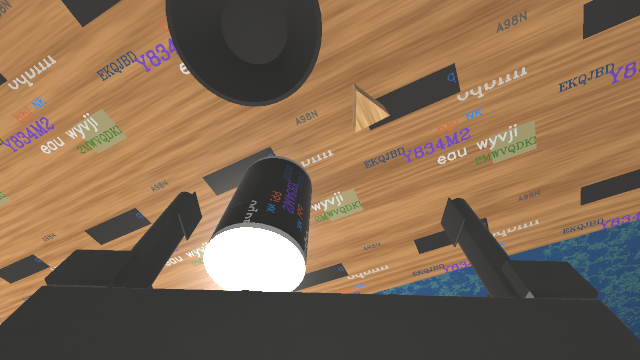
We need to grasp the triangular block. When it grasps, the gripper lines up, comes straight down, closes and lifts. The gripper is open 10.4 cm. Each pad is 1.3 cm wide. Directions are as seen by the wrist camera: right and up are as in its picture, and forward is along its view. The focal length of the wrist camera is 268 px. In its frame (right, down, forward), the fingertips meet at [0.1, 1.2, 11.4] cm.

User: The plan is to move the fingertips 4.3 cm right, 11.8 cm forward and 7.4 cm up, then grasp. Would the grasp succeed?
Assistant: Yes

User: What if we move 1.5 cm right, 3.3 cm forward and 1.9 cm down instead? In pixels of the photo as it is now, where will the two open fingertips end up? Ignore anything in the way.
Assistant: [253, 234] and [443, 238]

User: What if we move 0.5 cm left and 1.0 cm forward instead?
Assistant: [198, 202] and [422, 208]

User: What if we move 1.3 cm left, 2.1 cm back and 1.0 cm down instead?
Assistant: [135, 238] and [435, 245]

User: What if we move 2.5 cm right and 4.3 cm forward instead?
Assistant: [275, 198] and [453, 202]

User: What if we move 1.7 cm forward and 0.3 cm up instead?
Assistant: [215, 194] and [427, 199]

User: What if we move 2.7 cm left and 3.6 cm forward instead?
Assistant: [180, 198] and [366, 203]

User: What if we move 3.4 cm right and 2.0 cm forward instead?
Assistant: [285, 201] and [493, 205]

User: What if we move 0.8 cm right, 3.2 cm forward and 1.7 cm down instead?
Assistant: [241, 230] and [432, 235]
